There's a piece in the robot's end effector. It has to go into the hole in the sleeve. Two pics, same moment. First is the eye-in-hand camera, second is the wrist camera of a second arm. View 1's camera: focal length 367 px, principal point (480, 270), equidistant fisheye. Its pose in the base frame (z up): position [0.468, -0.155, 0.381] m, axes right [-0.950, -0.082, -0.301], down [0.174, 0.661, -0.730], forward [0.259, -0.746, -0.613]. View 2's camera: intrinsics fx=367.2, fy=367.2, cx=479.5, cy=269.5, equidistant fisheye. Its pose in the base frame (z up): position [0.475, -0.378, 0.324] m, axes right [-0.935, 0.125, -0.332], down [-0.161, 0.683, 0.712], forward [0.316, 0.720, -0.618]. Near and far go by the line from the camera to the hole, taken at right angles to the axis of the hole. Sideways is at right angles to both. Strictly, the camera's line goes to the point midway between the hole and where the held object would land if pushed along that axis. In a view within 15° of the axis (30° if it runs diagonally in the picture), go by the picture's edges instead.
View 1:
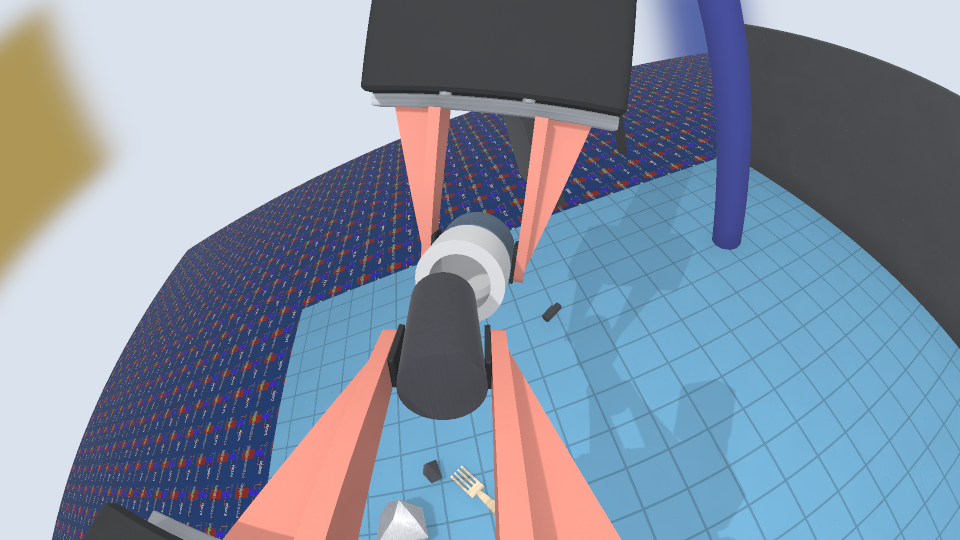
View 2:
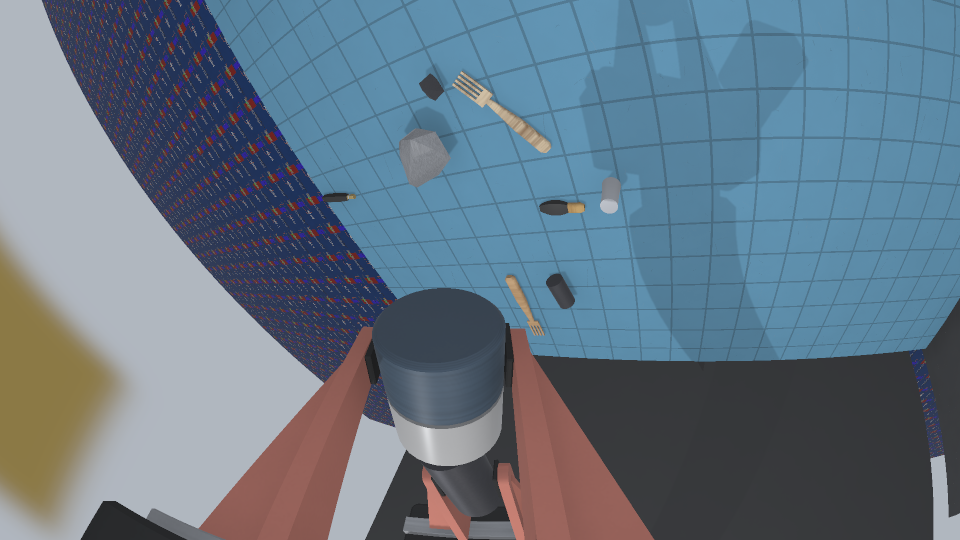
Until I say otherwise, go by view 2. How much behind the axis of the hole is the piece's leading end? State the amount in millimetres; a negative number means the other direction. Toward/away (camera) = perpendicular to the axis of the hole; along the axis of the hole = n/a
1
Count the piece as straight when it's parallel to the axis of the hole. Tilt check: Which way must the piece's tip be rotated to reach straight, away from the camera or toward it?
The tip must be rotated 3° toward the camera.
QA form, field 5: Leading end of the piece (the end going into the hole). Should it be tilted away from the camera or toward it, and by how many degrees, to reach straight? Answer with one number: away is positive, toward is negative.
-3°
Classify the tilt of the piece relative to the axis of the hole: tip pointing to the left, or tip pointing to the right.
left
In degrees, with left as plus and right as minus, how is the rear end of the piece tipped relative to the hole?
-14°
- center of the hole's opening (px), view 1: (459, 284)
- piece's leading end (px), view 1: (443, 301)
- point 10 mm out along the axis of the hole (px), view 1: (452, 295)
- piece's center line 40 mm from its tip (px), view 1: (442, 375)
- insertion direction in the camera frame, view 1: [0.17, -0.39, 0.90]
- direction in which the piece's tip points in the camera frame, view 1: [-0.08, -0.42, 0.91]
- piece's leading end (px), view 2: (445, 444)
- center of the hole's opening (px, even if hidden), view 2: (448, 421)
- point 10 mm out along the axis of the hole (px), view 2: (450, 437)
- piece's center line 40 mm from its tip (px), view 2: (474, 490)
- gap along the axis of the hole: 15 mm
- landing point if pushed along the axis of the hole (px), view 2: (442, 421)
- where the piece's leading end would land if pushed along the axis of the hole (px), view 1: (453, 283)
